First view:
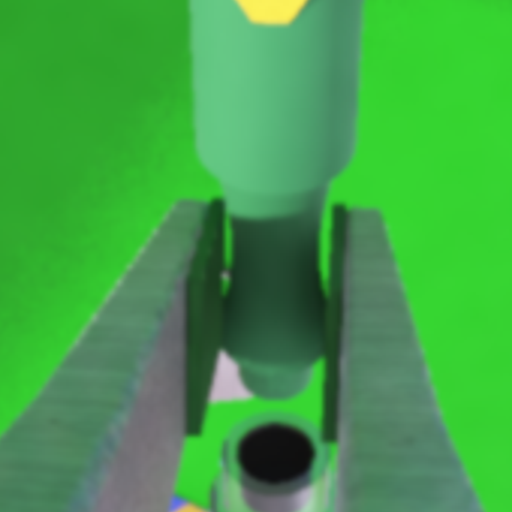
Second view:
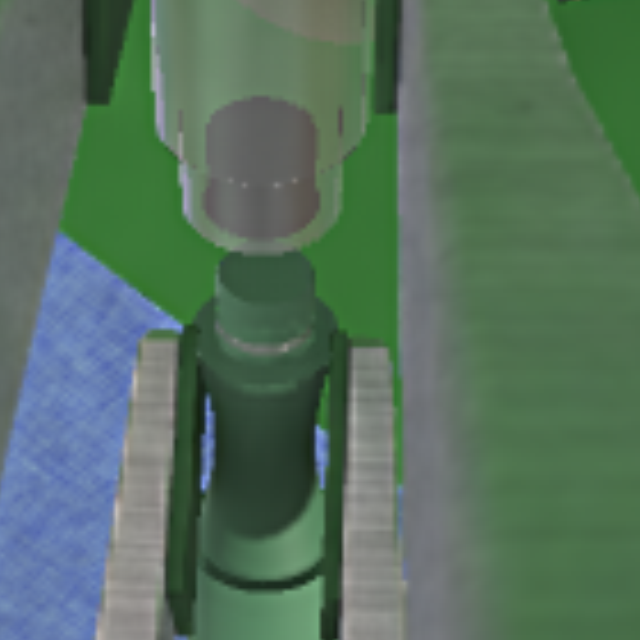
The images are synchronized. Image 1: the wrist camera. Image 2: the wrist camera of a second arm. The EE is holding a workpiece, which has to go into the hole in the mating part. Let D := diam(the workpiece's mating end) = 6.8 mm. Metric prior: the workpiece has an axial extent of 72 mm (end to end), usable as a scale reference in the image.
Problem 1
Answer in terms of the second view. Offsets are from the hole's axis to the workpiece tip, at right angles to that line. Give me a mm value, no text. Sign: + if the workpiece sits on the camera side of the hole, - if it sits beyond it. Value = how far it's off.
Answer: -2.3
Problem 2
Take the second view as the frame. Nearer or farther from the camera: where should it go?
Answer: nearer
